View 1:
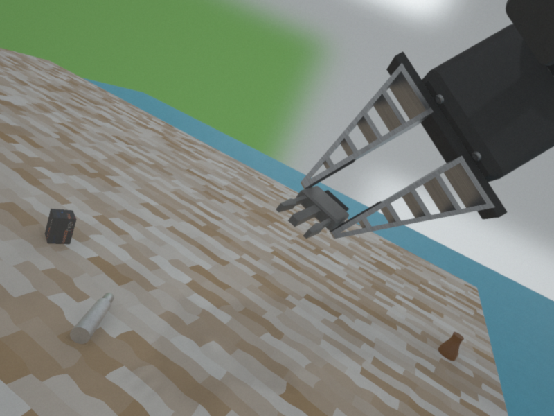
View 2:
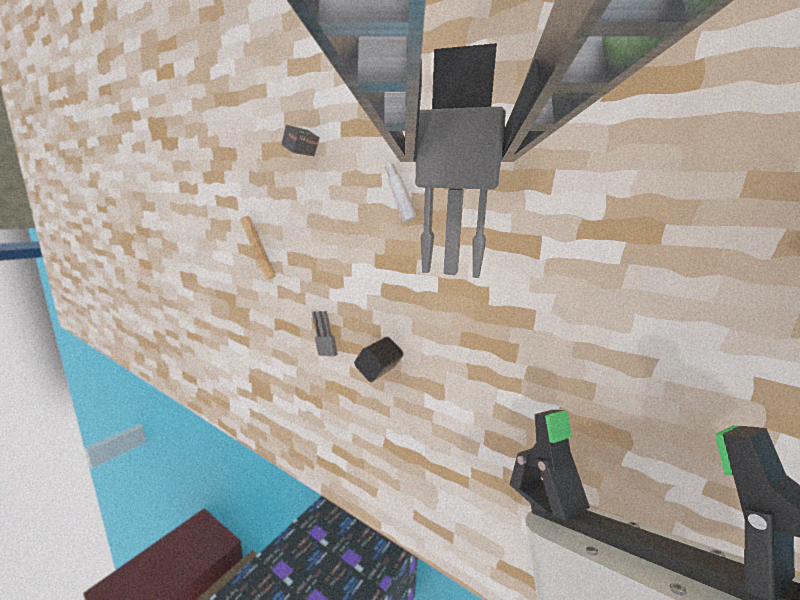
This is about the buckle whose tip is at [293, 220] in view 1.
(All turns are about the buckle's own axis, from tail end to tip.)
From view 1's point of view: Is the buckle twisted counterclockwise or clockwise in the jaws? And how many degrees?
18.0° counterclockwise
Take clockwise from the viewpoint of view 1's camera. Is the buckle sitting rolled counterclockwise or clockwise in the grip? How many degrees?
18.0° counterclockwise
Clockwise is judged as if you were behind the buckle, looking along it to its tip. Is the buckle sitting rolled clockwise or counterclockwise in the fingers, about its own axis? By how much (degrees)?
18.0° clockwise
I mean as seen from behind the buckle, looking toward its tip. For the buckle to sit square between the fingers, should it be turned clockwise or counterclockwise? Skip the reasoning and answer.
counterclockwise
